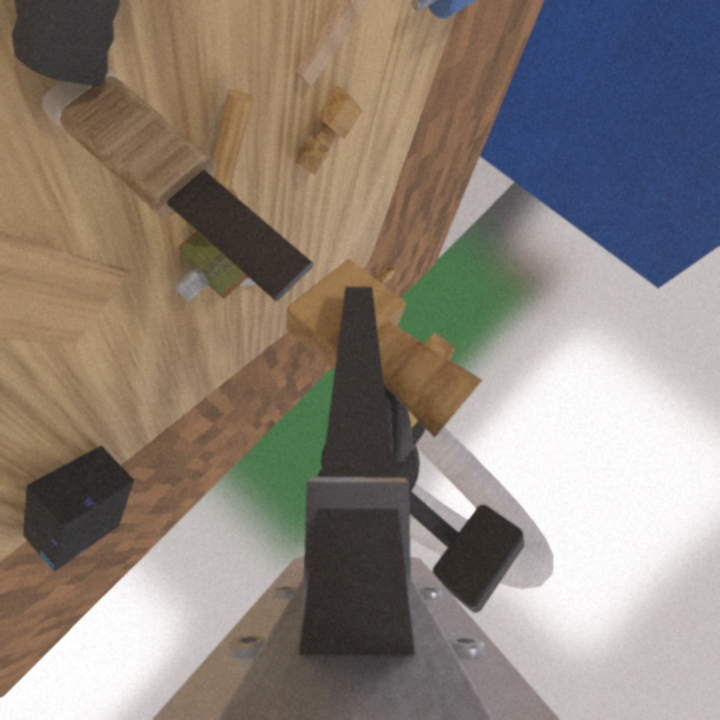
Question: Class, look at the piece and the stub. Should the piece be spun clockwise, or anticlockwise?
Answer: anticlockwise
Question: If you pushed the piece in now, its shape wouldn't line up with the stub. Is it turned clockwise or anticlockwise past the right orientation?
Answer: It's turned clockwise past it.
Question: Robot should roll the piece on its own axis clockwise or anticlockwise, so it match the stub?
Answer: anticlockwise
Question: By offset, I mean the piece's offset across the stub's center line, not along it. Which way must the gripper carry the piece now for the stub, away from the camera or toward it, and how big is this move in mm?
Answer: Away from the camera, 12.0 mm.
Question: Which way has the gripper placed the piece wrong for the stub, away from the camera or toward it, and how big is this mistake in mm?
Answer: Toward the camera, 12.0 mm.
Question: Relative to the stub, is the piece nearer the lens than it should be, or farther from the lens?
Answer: Nearer
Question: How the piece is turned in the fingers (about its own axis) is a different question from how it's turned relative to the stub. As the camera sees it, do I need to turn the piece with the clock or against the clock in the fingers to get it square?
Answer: against
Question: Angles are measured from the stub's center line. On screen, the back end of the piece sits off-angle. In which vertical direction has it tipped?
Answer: Up
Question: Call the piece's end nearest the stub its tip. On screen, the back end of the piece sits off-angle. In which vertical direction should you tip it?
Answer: Down
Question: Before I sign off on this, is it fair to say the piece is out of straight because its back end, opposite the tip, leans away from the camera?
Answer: No
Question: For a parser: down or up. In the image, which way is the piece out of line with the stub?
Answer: up
